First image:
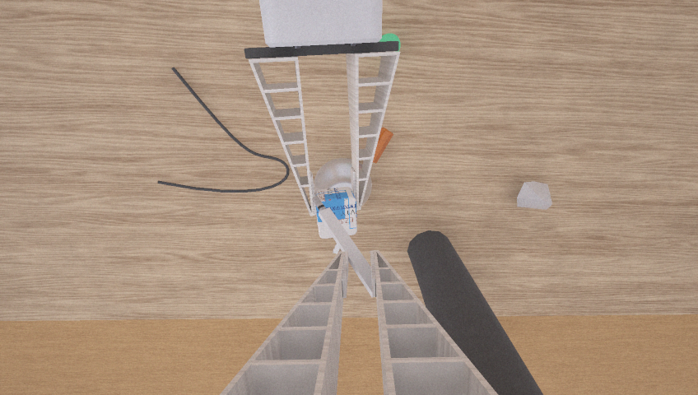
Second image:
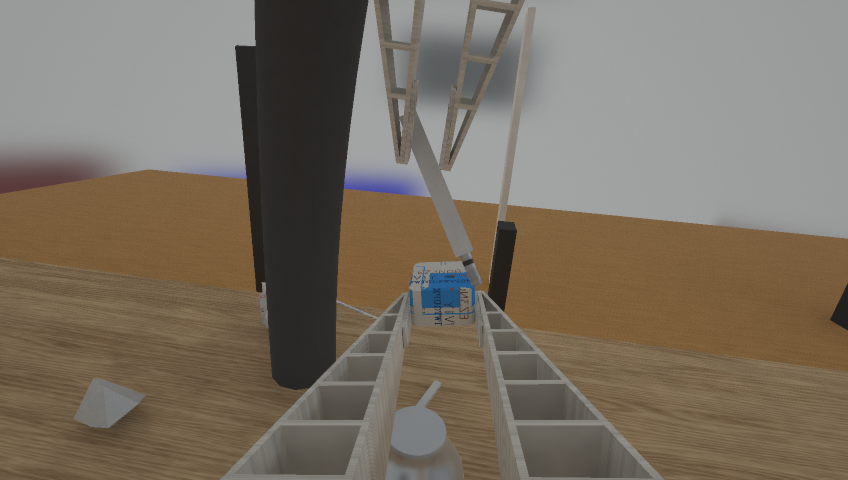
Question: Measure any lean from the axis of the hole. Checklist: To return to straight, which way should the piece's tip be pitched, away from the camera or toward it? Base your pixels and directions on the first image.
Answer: The tip should be pitched 24° away from the camera.
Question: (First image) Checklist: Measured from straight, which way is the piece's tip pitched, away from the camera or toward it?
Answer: The tip is pitched 24° toward the camera.
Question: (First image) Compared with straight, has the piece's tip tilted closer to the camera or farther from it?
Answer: Closer to the camera.
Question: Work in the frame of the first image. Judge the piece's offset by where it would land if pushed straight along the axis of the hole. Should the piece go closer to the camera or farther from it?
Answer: Farther
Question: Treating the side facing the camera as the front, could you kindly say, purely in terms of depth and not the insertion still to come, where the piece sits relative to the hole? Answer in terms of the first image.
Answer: In front of it
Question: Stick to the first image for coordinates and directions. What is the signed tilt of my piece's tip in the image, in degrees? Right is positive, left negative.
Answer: -18°
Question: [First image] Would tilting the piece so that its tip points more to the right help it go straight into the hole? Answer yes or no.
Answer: yes
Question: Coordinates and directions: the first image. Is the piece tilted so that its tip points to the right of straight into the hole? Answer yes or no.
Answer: no
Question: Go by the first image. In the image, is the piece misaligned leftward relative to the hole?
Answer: Yes
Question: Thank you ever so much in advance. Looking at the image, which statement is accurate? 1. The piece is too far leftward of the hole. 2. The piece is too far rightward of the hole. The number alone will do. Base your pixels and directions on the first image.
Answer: 1
